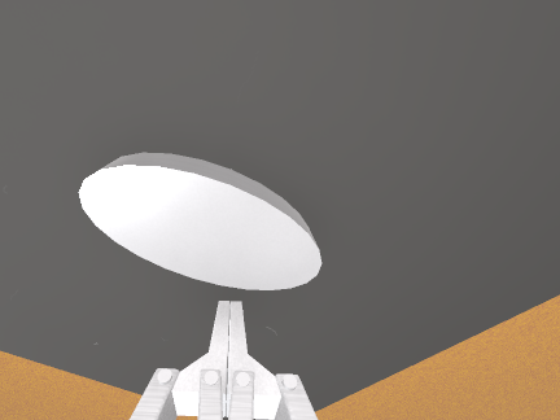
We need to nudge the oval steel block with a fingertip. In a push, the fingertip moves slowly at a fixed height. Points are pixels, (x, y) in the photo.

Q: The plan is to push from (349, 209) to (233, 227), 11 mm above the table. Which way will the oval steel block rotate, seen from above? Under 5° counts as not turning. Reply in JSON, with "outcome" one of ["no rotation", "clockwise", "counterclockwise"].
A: {"outcome": "clockwise"}
